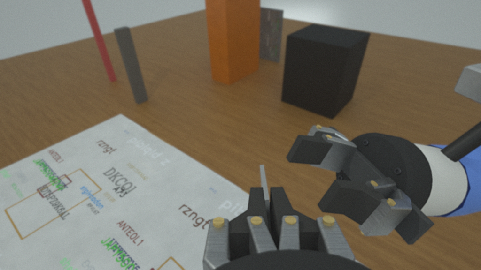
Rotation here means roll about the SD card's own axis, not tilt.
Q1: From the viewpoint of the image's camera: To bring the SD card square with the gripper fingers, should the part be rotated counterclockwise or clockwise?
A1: clockwise

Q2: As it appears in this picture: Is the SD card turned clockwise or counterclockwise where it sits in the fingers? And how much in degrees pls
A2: counterclockwise, 4°

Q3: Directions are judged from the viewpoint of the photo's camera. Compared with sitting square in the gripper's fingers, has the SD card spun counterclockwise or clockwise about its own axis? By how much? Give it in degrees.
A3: counterclockwise, 4°
